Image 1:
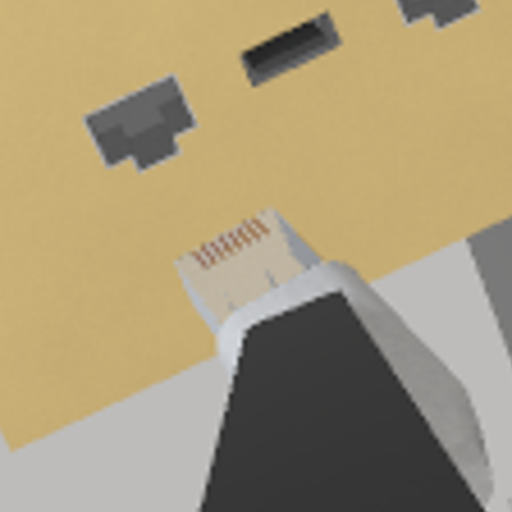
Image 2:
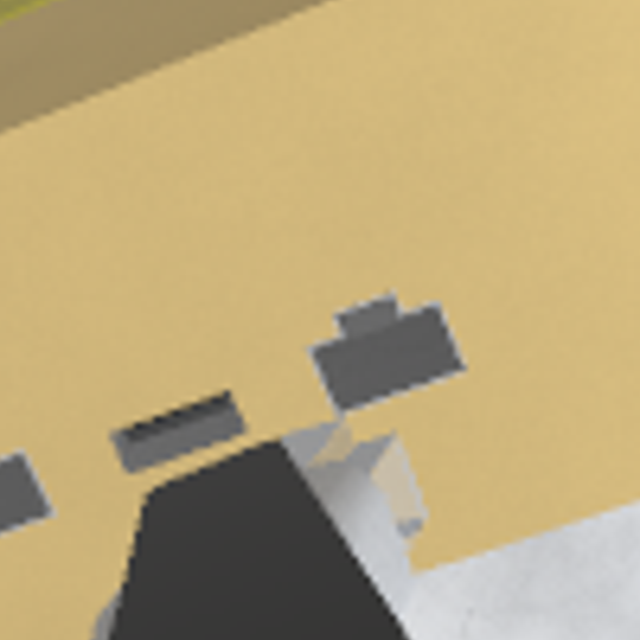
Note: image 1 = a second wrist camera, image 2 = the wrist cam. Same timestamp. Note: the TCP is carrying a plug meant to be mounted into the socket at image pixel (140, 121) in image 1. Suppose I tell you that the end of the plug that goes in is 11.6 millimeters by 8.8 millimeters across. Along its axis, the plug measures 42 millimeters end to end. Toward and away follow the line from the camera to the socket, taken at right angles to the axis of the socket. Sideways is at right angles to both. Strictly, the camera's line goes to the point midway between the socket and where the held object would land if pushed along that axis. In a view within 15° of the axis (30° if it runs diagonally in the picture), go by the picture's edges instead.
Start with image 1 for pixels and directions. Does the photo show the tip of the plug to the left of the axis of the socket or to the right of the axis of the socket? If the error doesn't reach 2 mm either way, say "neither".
Right
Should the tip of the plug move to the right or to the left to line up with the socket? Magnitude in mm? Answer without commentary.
Left, 3 mm
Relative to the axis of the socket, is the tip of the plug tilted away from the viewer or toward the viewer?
Toward
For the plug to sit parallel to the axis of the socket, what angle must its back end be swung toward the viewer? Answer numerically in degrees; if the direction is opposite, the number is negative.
14
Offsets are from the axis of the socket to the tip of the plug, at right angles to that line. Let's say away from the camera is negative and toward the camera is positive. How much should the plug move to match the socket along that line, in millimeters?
+7 mm
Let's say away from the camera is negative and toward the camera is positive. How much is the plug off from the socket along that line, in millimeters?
-7 mm
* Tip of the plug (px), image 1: (232, 256)
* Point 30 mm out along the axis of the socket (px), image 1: (172, 195)
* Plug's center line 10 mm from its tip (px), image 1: (272, 305)
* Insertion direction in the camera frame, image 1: [-0.11, -0.31, 0.94]
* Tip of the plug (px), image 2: (339, 493)
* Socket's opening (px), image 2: (386, 359)
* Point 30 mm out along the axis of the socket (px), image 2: (405, 521)
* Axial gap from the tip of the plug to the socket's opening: 35 mm
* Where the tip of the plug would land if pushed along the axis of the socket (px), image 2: (328, 304)
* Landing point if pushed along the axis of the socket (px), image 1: (184, 160)
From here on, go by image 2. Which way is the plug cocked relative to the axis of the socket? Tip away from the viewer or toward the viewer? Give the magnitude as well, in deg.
Unclear from this view: probably between 4° away and 32° away. I'd look again from closer, or from another side.
